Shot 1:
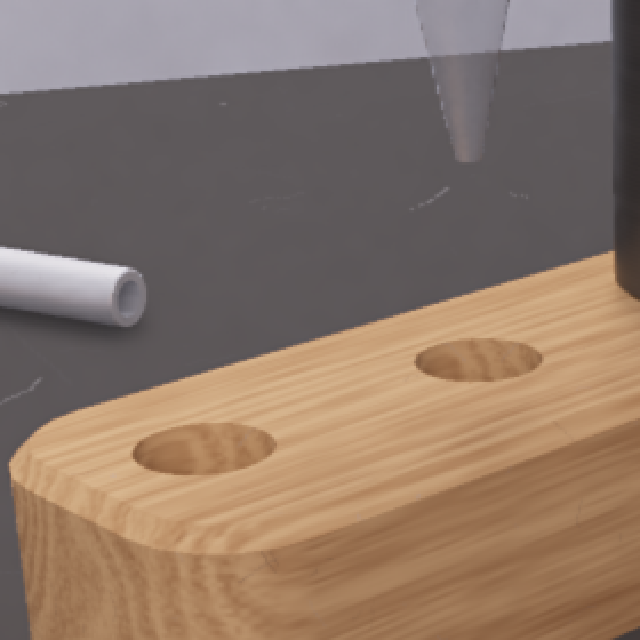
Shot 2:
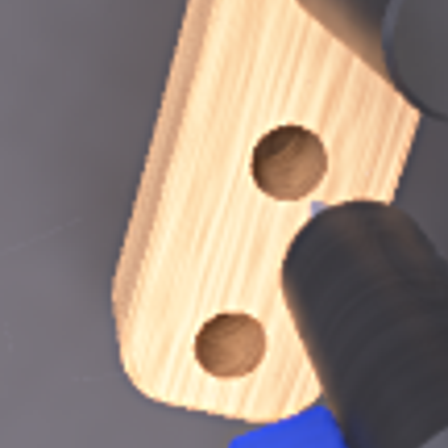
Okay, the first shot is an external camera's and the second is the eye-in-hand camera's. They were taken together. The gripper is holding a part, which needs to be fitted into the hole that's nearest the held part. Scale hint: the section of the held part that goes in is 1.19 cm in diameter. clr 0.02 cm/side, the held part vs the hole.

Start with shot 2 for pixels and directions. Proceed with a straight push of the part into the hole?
Yes. It's lined up and straight, so guide it straight in.
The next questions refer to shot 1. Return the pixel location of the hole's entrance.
(478, 359)
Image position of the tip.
(468, 159)
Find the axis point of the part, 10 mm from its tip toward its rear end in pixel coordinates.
(464, 52)
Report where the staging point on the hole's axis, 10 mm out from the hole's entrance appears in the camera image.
(474, 260)
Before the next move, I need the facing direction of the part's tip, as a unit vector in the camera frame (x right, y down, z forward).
[-0.01, 0.91, 0.41]
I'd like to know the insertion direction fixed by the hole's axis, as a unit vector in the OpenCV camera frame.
[-0.02, 0.91, 0.41]
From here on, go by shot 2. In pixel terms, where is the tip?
(316, 208)
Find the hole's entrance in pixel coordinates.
(289, 163)
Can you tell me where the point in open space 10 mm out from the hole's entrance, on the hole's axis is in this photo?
(302, 184)
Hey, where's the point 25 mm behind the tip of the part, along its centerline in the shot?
(360, 280)
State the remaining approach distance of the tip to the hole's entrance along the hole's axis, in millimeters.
20 mm
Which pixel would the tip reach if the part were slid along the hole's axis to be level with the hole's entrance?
(288, 163)
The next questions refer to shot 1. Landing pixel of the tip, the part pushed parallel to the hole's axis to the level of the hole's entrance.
(476, 359)
